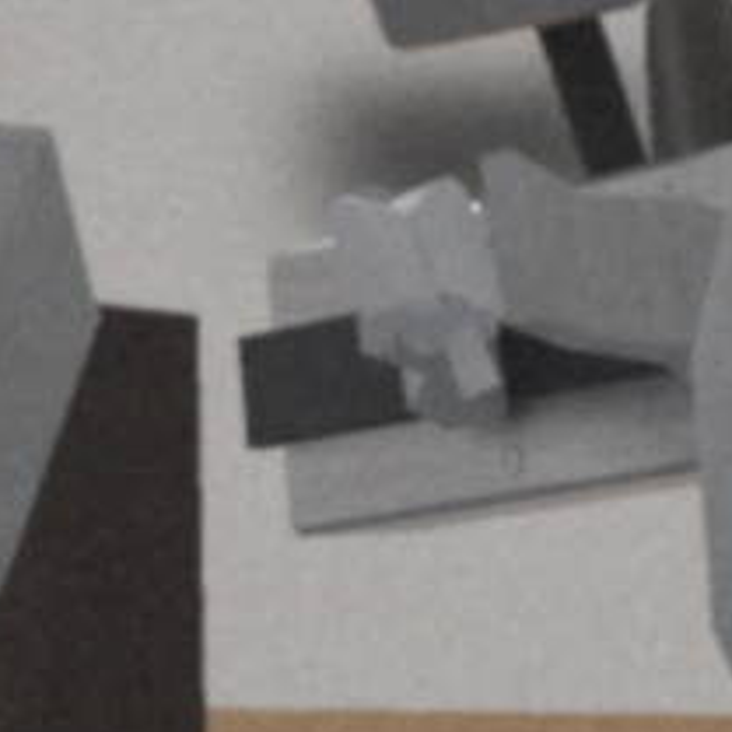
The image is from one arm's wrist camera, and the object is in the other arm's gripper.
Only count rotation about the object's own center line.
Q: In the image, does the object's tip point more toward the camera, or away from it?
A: toward
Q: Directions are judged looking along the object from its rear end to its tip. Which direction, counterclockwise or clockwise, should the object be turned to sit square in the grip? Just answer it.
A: counterclockwise
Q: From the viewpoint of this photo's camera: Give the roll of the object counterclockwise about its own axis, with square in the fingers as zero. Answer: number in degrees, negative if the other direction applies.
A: +13
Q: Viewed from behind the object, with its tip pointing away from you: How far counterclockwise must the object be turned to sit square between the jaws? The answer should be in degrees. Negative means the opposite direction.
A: +13
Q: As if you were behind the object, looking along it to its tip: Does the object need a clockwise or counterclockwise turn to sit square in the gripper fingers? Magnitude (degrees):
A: counterclockwise, 13 degrees
